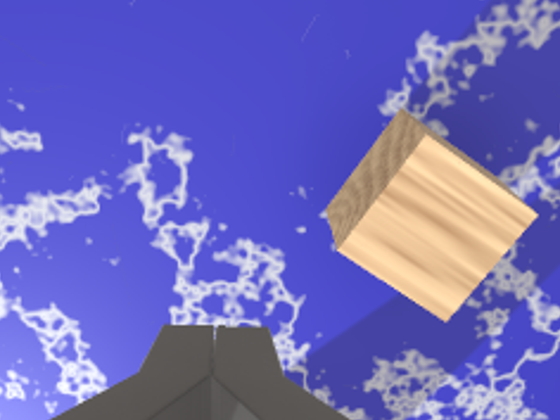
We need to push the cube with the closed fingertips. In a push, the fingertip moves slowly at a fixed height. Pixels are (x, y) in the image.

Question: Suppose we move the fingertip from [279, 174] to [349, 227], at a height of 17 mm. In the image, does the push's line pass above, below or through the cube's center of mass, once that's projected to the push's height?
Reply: Below it

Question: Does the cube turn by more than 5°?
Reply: Yes
